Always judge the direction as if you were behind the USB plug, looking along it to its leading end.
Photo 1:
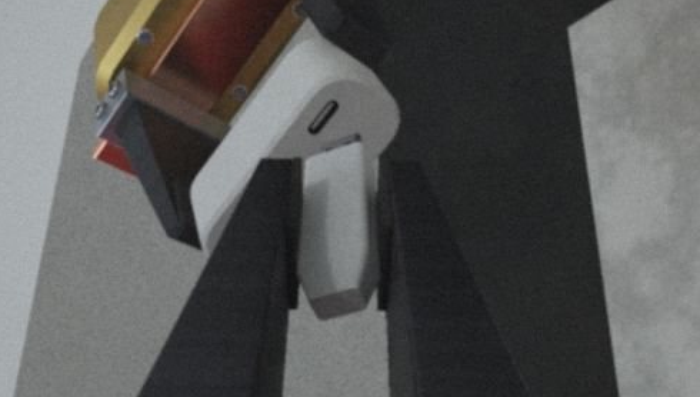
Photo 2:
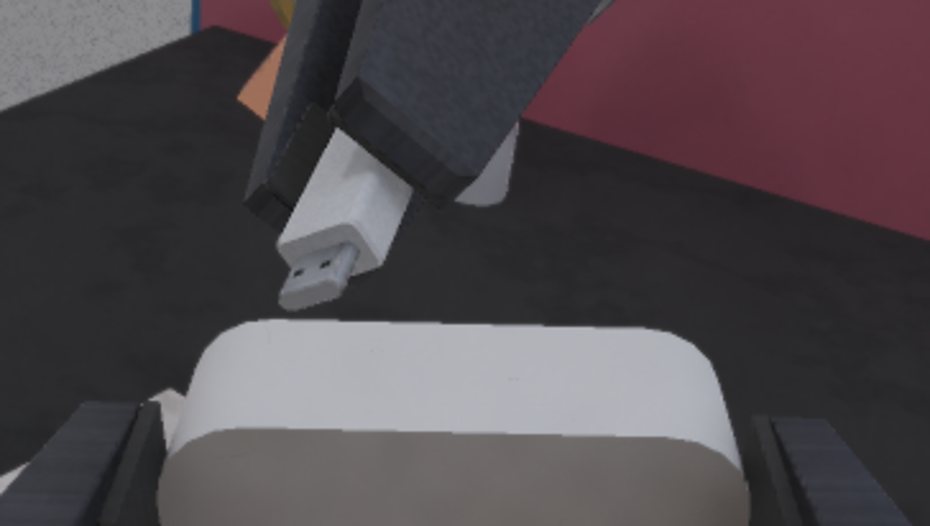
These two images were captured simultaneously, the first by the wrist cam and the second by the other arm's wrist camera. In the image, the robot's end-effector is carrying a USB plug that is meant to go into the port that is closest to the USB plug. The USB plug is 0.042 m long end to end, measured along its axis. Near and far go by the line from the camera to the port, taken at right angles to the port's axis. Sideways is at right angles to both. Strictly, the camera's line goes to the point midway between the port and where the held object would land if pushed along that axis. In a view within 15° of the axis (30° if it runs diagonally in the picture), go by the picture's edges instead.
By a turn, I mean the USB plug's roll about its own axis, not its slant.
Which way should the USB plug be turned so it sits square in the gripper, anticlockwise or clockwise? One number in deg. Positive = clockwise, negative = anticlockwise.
22.0

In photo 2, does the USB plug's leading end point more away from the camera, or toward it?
toward

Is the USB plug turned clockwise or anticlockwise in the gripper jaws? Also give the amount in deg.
22.0° anticlockwise
